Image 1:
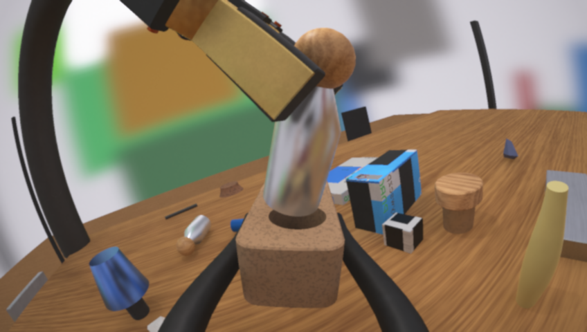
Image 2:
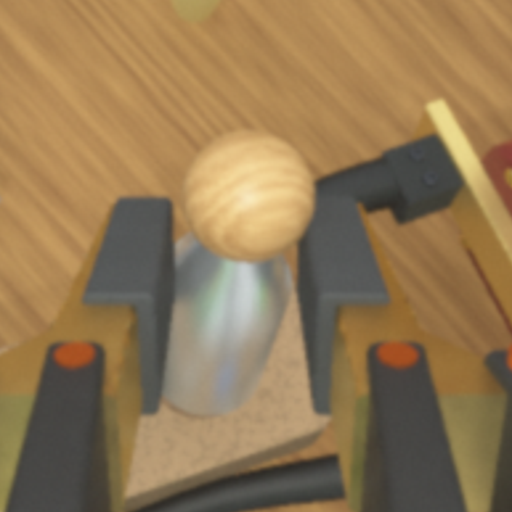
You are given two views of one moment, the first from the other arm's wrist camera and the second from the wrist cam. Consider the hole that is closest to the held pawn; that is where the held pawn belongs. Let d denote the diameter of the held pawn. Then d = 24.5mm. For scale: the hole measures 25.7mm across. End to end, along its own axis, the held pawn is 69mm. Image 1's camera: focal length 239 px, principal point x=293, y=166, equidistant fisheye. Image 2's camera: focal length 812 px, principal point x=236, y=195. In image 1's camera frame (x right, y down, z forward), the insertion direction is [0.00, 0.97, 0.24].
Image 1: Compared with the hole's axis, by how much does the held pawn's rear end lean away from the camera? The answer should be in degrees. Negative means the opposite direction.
-13
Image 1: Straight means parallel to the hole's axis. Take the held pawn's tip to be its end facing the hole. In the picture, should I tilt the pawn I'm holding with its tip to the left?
No
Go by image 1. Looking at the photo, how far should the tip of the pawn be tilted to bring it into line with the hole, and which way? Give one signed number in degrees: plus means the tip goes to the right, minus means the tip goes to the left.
11°
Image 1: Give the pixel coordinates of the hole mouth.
x=297, y=215
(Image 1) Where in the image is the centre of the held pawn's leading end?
x=291, y=198
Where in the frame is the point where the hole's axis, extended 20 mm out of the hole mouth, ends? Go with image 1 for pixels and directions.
x=297, y=172
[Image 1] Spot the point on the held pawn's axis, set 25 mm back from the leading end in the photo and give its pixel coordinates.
x=303, y=145
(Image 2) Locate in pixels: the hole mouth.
x=202, y=362
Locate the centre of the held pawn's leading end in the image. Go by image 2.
x=206, y=364
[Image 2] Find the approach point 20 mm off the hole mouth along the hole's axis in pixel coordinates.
x=198, y=340
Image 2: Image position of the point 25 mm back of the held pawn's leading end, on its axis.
x=221, y=303
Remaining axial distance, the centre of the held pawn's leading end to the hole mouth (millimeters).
8.2 mm
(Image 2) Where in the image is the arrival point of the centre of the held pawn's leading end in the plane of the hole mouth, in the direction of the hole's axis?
x=207, y=372
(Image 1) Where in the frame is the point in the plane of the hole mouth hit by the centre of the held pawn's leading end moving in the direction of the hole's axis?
x=291, y=215
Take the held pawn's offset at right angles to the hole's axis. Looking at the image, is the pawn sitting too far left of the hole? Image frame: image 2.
No
